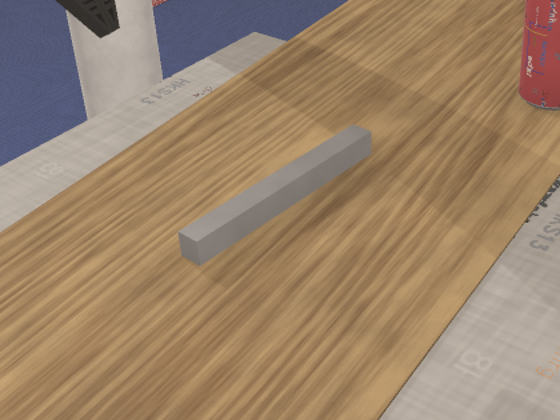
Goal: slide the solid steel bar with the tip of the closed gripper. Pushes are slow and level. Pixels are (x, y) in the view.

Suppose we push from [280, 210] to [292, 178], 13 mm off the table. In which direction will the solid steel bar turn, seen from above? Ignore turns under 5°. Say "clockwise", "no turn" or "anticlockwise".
no turn
